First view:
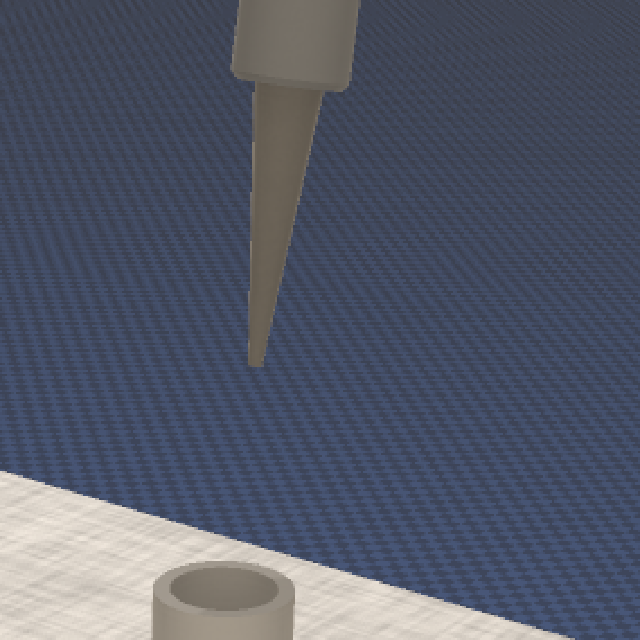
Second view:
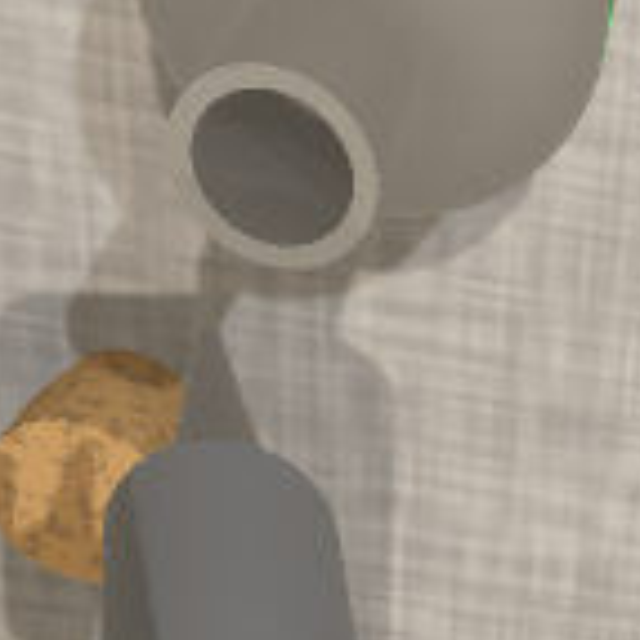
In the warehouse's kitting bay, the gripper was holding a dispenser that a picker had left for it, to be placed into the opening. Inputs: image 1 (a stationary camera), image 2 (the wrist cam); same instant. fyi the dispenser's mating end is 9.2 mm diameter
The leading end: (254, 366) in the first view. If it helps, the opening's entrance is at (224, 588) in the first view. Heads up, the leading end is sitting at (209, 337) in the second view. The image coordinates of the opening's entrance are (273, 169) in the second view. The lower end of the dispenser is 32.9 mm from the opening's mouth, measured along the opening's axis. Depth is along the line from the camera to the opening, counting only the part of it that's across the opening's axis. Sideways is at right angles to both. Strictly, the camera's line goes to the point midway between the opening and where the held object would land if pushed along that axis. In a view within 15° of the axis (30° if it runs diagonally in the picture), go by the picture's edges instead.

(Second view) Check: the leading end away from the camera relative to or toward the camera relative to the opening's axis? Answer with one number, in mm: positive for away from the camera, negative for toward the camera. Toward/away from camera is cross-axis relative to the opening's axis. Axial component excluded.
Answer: +3
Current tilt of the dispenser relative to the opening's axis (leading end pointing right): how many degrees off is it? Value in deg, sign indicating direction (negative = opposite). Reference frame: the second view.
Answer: -10
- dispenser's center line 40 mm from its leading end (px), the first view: (291, 66)
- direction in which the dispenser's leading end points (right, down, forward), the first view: [-0.13, 0.99, 0.10]
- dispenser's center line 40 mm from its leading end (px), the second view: (225, 551)
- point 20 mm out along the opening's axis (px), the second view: (233, 244)
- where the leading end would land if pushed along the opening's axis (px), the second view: (277, 204)
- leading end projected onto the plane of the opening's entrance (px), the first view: (245, 593)
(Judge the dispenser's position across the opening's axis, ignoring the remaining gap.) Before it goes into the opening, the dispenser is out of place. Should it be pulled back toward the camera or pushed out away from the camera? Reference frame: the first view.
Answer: Pushed out
